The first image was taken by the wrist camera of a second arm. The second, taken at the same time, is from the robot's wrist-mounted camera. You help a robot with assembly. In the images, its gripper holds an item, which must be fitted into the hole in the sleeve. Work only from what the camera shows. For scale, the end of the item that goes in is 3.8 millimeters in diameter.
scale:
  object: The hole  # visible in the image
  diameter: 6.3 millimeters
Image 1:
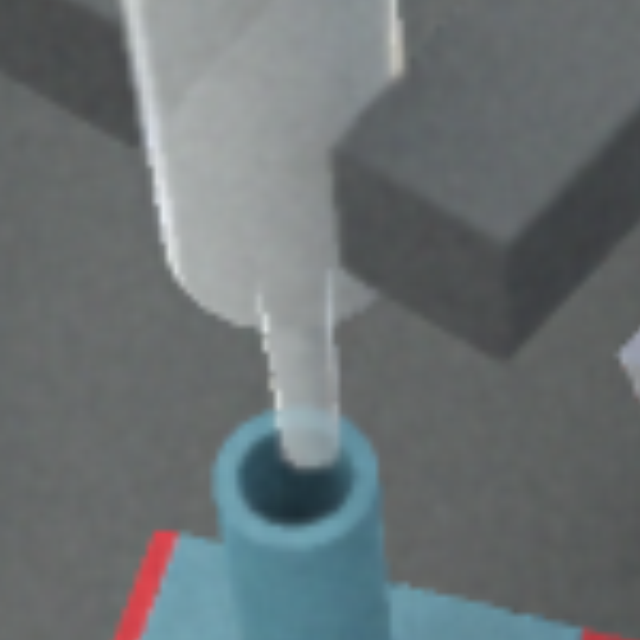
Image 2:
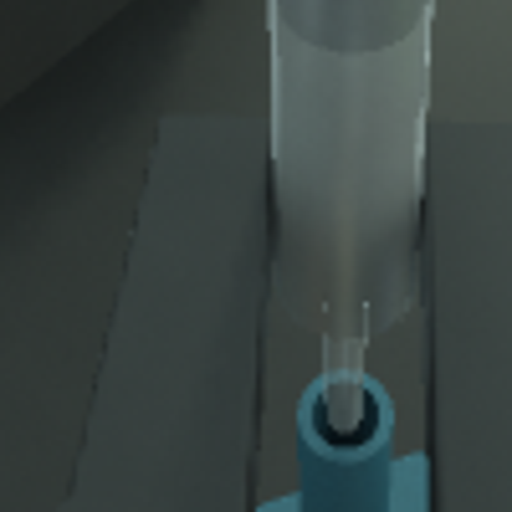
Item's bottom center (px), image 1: (311, 443)
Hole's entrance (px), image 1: (295, 476)
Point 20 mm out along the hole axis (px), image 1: (269, 261)
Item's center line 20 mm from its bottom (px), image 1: (286, 224)
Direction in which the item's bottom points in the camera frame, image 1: [0.04, 0.51, 0.86]
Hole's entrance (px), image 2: (345, 414)
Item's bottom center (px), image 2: (343, 416)
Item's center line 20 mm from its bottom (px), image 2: (345, 272)
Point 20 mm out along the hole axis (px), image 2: (348, 272)
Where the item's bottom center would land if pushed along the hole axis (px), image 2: (343, 428)
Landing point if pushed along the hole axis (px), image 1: (313, 461)

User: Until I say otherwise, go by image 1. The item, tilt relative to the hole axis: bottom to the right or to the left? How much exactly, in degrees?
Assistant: 0.0°

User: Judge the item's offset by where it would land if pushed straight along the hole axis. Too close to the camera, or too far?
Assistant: Too far.

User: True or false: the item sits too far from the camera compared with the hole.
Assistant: True
